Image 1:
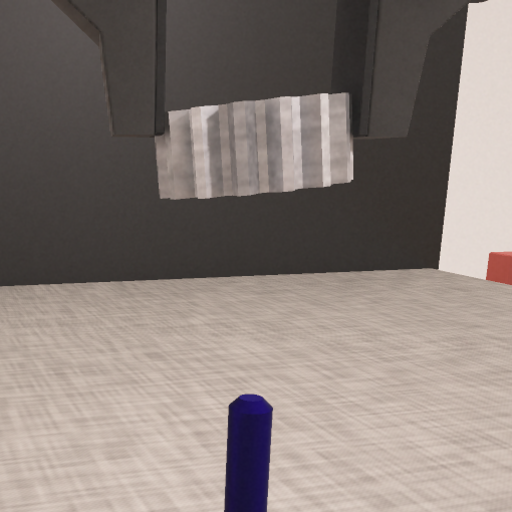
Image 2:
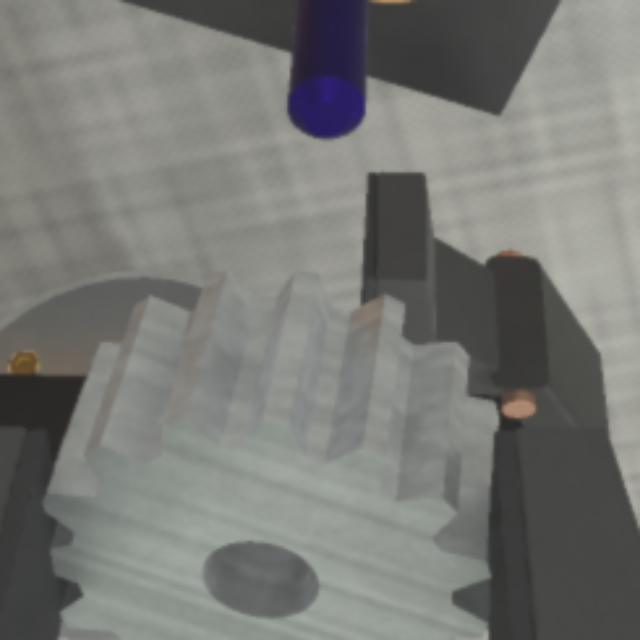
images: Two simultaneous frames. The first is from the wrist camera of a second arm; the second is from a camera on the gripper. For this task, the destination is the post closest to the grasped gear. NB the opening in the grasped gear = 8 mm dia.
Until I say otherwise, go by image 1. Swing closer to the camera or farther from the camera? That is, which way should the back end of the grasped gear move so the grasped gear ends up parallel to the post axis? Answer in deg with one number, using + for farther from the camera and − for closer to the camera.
1

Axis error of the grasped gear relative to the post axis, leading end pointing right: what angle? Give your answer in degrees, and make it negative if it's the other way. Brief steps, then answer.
Leading end at (254, 188)
10 mm back along its center line: (251, 124)
If it were straight, that would be at (257, 124)
The difference has a component of 6.5 px left
At about 6.35 px/mm, that's 6.5 / 6.35 = 1.0 mm
Its back end leans asin(1.0 / 10) = 6° that way, so its leading end points right
So: 6
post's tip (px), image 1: (251, 397)
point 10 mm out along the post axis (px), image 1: (253, 342)
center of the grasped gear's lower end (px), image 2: (291, 423)
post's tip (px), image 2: (325, 119)
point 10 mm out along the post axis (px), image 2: (321, 190)
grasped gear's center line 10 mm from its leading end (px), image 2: (268, 542)
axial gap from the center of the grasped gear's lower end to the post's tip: 35.7 mm
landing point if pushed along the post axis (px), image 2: (313, 119)
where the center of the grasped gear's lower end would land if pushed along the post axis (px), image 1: (244, 397)
